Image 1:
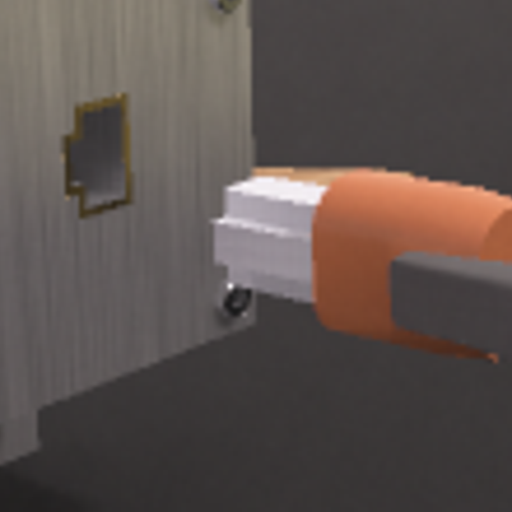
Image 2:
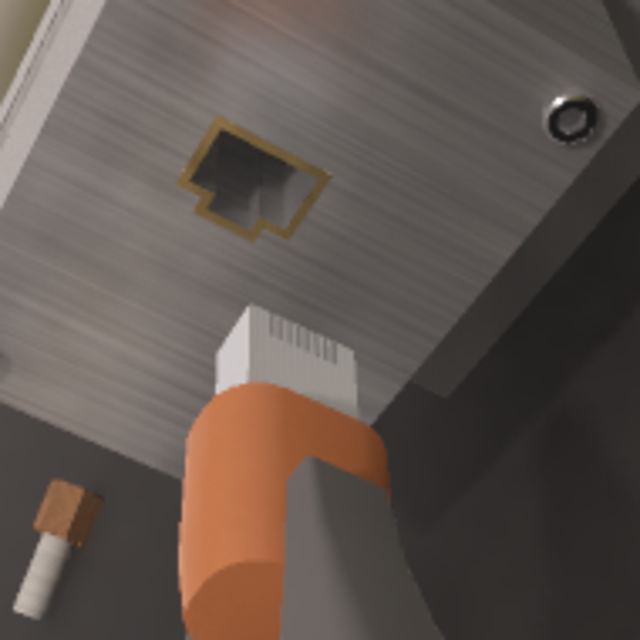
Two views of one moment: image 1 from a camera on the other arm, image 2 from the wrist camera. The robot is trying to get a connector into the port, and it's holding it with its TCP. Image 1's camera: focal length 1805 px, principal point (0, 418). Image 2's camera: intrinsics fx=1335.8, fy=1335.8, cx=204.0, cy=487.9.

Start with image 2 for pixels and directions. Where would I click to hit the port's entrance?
(253, 179)
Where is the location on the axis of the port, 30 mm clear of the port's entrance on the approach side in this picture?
(250, 339)
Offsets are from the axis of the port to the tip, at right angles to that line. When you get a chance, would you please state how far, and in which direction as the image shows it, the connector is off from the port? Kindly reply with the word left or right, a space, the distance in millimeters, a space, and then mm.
right 3.4 mm
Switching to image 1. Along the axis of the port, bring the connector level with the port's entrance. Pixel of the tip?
(93, 200)
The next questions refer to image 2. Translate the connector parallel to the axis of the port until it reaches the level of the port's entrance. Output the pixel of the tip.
(284, 216)
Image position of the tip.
(285, 350)
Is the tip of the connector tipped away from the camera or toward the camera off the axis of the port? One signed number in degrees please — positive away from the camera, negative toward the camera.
0
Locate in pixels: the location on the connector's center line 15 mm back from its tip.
(286, 448)
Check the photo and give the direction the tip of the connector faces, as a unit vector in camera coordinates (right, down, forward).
[0.04, -0.67, 0.74]
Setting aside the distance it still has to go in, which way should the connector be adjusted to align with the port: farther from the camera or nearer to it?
Nearer
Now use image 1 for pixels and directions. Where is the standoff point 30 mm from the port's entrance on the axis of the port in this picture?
(286, 187)
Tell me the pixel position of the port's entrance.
(103, 155)
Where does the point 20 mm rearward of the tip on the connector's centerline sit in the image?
(381, 256)
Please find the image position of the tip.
(243, 229)
